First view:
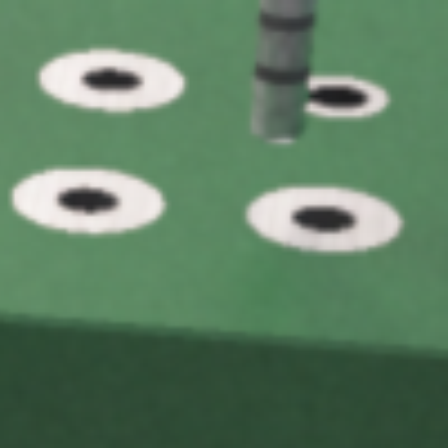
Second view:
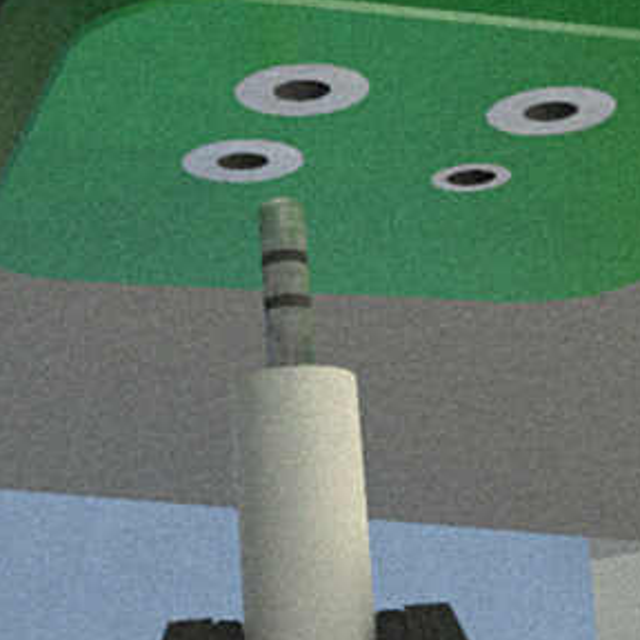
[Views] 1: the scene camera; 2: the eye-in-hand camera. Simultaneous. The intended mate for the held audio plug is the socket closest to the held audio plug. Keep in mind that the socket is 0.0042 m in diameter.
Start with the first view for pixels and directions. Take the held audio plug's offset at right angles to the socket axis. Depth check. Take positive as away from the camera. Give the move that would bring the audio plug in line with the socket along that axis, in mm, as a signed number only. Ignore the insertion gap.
-1.8
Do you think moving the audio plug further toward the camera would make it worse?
No
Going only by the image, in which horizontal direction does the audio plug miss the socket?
Leftward
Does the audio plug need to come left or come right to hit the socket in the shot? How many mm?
Right, 3.5 mm
